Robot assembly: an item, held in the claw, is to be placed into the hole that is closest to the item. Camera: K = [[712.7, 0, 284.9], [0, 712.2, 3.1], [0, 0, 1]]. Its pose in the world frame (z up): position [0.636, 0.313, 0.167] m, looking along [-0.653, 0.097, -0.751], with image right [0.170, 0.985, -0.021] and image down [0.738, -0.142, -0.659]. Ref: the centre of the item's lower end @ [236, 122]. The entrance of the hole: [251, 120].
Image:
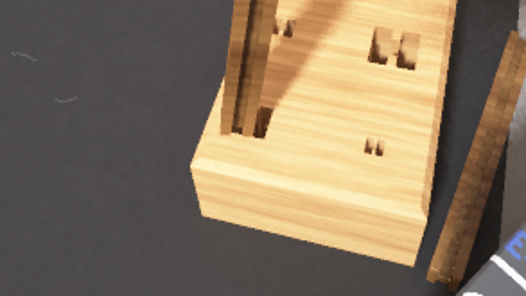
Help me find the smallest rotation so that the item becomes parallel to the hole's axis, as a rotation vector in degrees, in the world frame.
[9, 0, 0]
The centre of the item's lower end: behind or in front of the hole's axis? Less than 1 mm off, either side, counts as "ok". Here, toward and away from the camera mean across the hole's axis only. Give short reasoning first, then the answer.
Lower end at [236, 122], hole at [251, 120]
Gap along the axis ≈ 2.0 mm
Pushed straight in, it lands at [237, 127]
Its miss has a component of 5.3 px toward the viewer
Scale that way ≈ 3.75 px/mm
Offset = 5.3 / 3.75 = 1.4 mm
Final answer: in front
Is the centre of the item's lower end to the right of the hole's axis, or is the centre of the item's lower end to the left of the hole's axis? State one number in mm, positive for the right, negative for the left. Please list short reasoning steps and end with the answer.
Lower end at [236, 122], hole at [251, 120]
Gap along the axis ≈ 2.0 mm
Pushed straight in, it lands at [237, 127]
Its miss has a component of 15.1 px to the left
Scale that way ≈ 4.39 px/mm
Offset = 15.1 / 4.39 = 3.4 mm
Final answer: -3.4
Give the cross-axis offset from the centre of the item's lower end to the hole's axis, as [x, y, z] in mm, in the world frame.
[-1.3, 3.5, 0.0]
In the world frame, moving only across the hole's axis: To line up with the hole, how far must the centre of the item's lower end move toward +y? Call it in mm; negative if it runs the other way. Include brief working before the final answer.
Move to the right ≈ 3.4 mm, along [0.03, 1.00, 0.00]
Move away from the viewer ≈ 1.4 mm, along [-1.00, 0.03, 0.00]
y: 3.4 × 1.0 + 1.4 × 0.03 = 3.4 mm
Final answer: 3.4
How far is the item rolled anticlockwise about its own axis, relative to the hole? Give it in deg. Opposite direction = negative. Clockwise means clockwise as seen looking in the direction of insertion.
15
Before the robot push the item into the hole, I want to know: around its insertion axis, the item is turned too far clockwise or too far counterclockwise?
Too far counterclockwise
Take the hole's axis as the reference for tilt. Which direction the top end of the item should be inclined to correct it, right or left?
It should be inclined to the left.
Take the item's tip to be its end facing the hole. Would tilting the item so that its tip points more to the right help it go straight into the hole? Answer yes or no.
yes
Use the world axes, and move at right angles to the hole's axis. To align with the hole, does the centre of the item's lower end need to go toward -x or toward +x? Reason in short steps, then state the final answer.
Move to the right ≈ 3.4 mm, along [0.03, 1.00, 0.00]
Move away from the viewer ≈ 1.4 mm, along [-1.00, 0.03, 0.00]
x: 3.4 × 0.03 + 1.4 × -1.0 = -1.3 mm
Final answer: -x
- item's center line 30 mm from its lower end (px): [249, 37]
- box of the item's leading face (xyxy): [219, 108, 253, 137]
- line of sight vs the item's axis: 33°
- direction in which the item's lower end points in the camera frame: [-0.14, 0.67, 0.73]
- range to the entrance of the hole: 16.6 cm
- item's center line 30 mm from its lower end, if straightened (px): [225, 40]
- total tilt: 9°
